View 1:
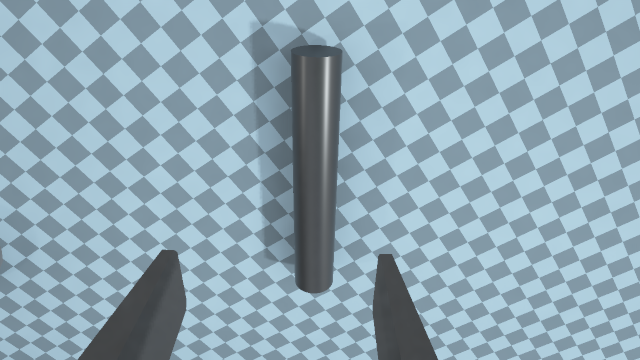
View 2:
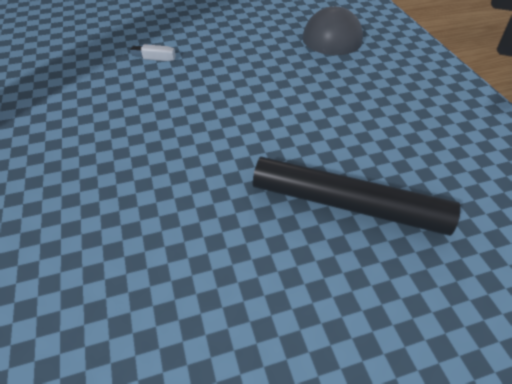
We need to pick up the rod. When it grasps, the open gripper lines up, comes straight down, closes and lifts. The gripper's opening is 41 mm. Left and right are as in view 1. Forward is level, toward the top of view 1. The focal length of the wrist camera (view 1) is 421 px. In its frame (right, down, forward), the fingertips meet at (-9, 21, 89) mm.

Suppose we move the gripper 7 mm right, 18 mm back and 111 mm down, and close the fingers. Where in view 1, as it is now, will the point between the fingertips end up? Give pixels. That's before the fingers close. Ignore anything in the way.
(316, 140)

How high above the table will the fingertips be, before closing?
21 mm

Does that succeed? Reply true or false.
false

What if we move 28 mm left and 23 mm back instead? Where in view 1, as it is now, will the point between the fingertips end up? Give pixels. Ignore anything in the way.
(167, 350)

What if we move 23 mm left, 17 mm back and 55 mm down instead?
(228, 202)
